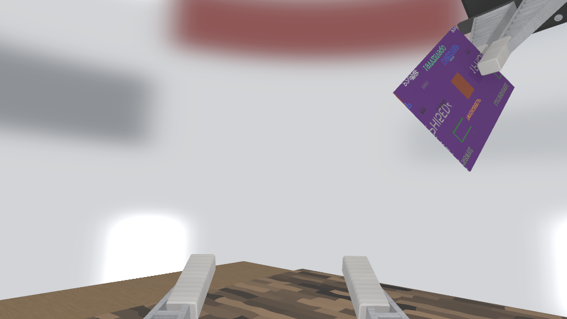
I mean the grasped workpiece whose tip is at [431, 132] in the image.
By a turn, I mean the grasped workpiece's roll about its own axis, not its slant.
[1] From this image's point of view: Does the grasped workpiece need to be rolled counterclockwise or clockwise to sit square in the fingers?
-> Clockwise
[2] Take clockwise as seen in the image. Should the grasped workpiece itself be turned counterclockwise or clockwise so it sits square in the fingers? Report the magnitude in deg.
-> Clockwise, 20°
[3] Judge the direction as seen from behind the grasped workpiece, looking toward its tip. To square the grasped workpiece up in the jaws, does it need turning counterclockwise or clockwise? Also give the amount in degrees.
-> Counterclockwise, 20°
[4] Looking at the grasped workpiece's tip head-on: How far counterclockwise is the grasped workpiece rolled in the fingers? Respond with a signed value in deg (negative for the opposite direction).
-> 20
